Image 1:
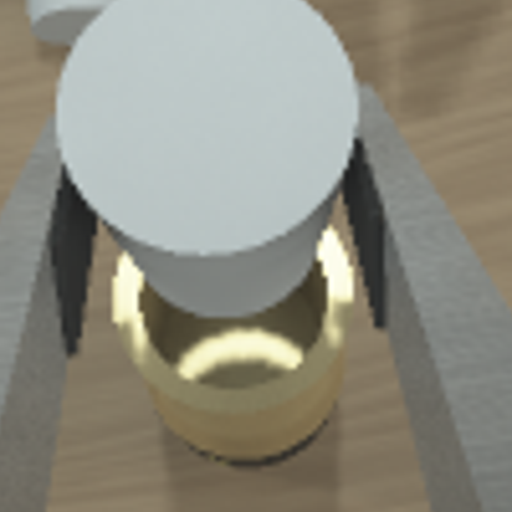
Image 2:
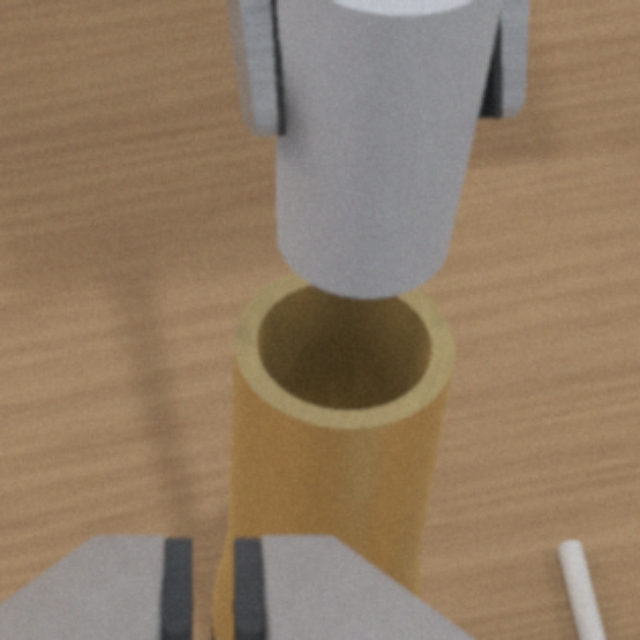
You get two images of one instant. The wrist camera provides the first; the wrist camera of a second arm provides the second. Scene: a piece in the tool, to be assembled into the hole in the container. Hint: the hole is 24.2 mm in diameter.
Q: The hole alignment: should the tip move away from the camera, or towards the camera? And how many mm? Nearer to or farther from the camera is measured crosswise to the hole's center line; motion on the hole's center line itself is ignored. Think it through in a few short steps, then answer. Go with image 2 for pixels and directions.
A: Tip at (362, 236), hole at (344, 344)
Gap along the axis ≈ 24.2 mm
Pushed straight in, it lands at (348, 366)
Its miss has a component of 21.6 px towards the camera
Scale that way ≈ 5.39 px/mm
Offset = 21.6 / 5.39 = 4.0 mm
Answer: 4.0 mm away

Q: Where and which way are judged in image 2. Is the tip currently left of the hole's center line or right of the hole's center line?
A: right
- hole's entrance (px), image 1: (233, 296)
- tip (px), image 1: (224, 223)
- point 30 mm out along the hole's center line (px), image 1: (225, 248)
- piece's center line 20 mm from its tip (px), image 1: (217, 178)
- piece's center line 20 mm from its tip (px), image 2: (376, 110)
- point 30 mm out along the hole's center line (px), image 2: (361, 179)
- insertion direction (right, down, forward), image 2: [-0.01, 0.59, 0.81]
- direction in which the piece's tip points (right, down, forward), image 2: [-0.01, 0.59, 0.81]
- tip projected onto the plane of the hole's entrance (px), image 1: (231, 265)
